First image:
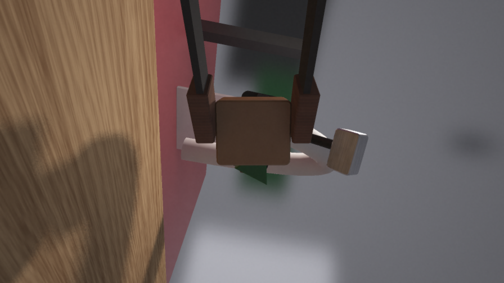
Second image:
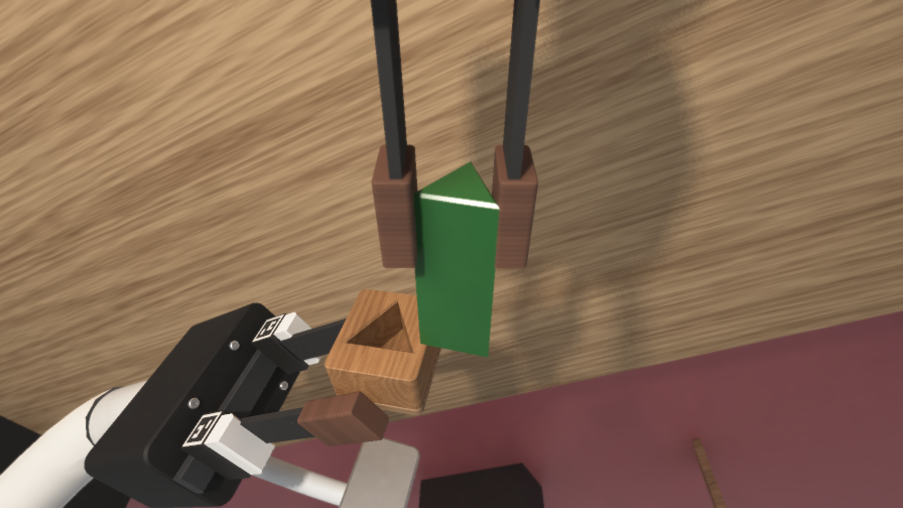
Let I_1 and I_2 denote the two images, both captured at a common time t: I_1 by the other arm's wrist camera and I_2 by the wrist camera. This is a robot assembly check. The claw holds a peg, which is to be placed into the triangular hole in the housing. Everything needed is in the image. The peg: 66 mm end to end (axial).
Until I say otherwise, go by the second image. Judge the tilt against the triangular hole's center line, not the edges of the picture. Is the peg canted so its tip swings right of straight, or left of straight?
Left

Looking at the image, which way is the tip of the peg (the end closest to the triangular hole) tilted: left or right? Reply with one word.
left

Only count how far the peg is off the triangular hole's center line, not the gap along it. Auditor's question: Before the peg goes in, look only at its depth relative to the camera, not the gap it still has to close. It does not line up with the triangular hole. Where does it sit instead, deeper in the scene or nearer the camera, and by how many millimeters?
Nearer the camera, 12.7 mm

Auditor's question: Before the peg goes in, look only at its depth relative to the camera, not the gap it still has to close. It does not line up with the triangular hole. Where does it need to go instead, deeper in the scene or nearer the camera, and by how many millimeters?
Deeper in the scene, 12.7 mm

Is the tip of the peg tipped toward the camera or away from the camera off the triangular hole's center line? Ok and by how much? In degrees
1 deg away

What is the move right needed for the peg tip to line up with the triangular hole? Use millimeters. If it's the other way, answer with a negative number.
-26.4

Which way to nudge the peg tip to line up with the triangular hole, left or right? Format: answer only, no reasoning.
Left
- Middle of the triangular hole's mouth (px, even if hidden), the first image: (253, 125)
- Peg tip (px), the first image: (255, 167)
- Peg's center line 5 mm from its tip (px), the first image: (255, 165)
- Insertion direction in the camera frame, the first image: [0.00, 0.21, -0.98]
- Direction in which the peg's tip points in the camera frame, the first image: [0.00, 0.15, -0.99]
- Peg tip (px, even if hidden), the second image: (458, 336)
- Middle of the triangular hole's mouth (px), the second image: (385, 329)
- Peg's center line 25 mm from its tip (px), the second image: (458, 288)
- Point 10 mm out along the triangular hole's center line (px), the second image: (381, 312)
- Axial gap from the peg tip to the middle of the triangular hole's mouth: 4.7 mm
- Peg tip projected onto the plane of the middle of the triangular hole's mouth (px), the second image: (459, 344)
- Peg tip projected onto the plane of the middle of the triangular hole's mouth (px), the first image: (255, 170)

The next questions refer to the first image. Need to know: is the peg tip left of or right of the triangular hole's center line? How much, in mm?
1.1 mm right

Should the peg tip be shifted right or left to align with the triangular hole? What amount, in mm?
1.1 mm left
